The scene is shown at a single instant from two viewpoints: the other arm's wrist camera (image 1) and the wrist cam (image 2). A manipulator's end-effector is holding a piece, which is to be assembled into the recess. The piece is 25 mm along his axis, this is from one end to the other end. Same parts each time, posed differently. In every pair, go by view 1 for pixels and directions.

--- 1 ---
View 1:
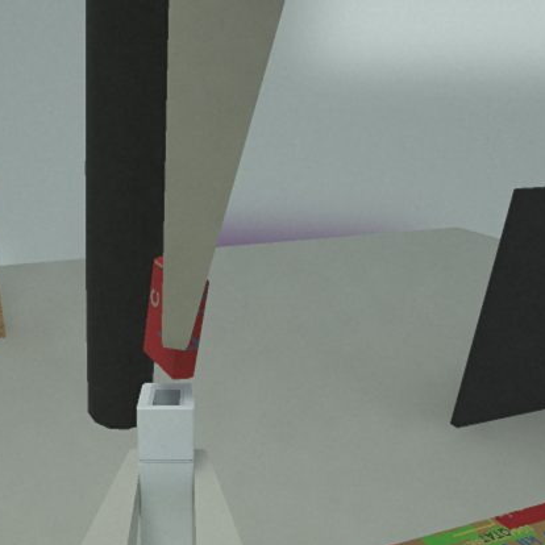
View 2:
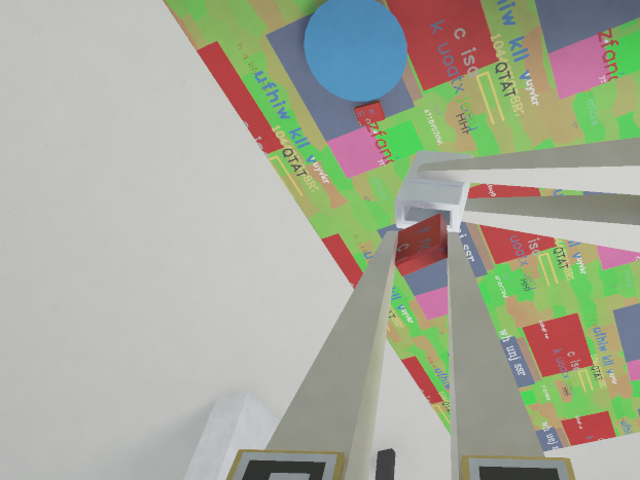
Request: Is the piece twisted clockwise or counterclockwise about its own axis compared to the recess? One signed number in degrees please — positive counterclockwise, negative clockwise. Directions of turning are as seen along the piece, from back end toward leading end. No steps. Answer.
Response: 27
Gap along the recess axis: 7.3 mm

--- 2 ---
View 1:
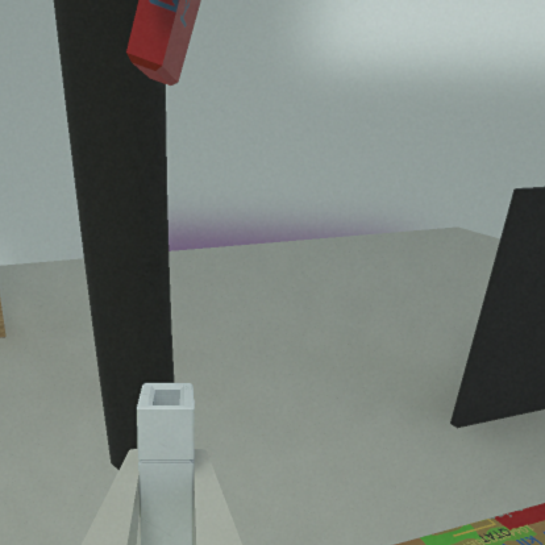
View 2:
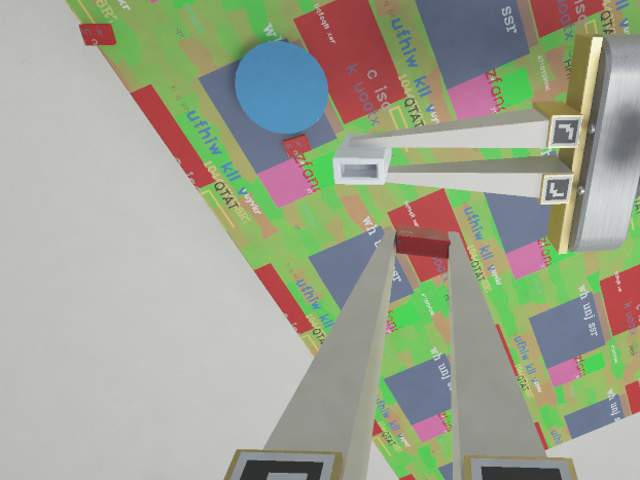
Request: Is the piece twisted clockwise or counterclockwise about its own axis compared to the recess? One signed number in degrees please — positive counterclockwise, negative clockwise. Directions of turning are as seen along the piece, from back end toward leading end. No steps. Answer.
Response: -8
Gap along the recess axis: 64.8 mm

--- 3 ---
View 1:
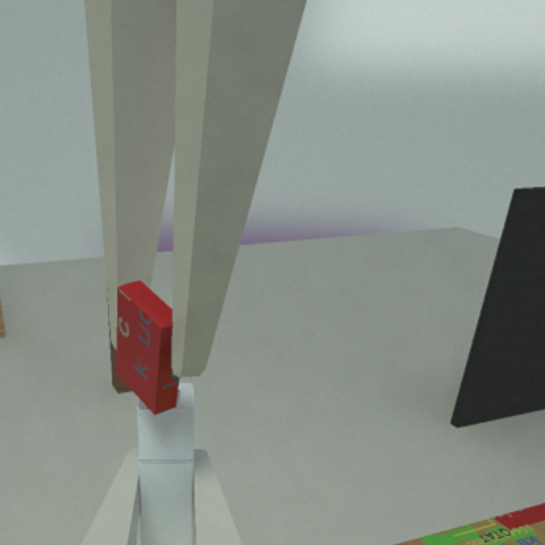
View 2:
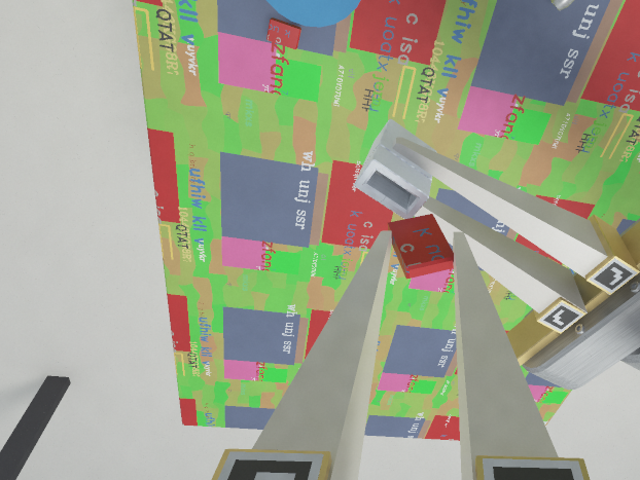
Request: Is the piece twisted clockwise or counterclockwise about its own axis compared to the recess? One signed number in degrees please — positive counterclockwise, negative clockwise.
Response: 35
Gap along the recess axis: 3.6 mm

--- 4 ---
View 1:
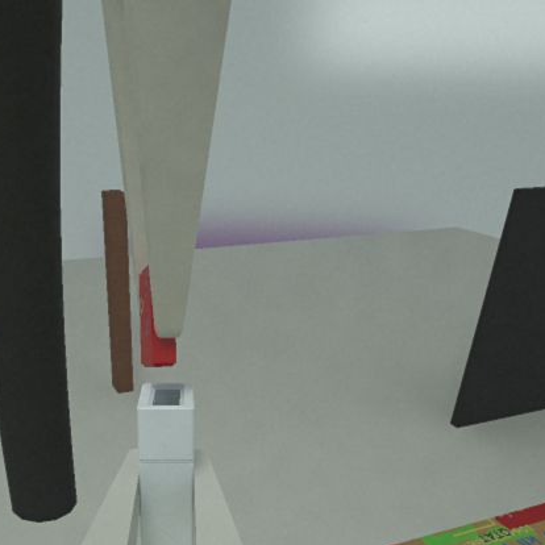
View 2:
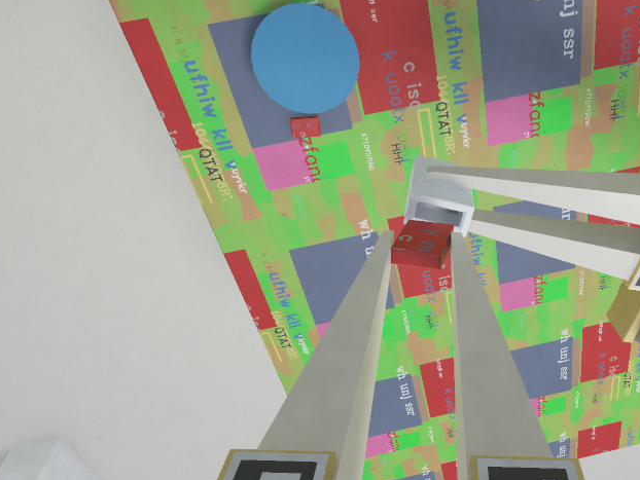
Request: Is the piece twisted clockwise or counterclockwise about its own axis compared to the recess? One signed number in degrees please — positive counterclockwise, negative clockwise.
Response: 13
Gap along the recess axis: 6.8 mm

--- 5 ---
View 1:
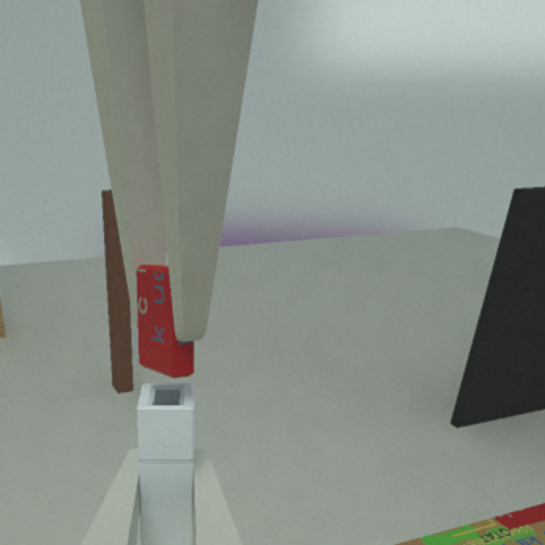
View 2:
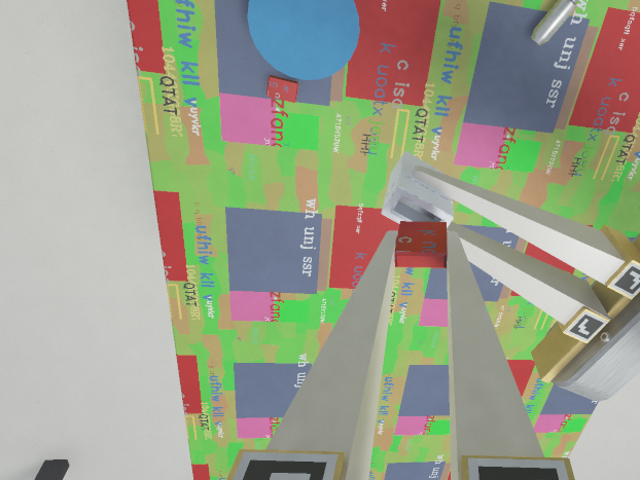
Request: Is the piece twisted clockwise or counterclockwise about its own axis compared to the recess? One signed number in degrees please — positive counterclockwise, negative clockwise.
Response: 31
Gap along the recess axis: 6.7 mm
